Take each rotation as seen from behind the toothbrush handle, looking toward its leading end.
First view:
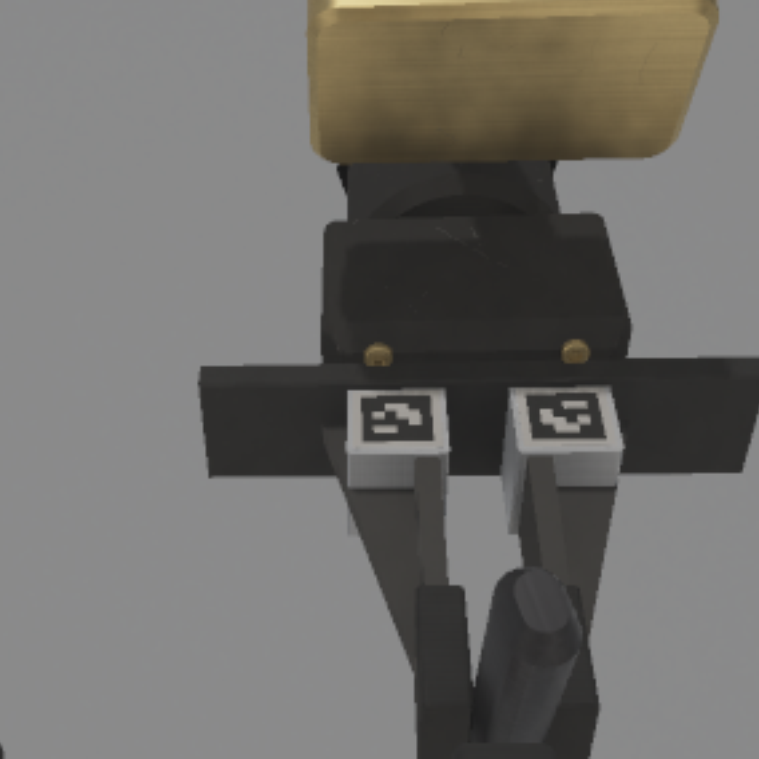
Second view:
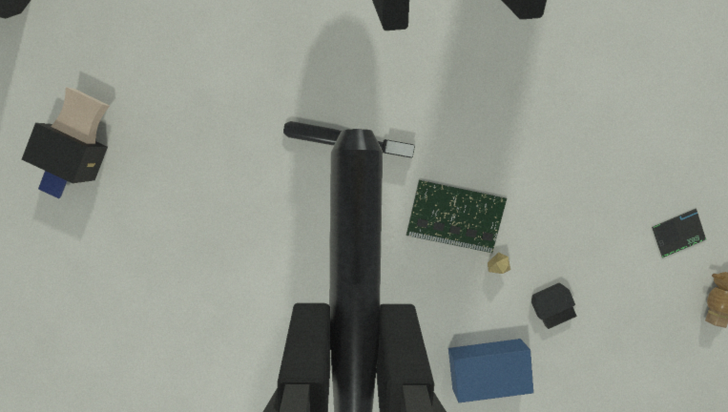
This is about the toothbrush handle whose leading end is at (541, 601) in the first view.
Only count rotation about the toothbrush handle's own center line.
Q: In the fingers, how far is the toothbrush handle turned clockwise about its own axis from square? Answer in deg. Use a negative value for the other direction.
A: +16
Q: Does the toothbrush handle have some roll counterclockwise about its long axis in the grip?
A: no
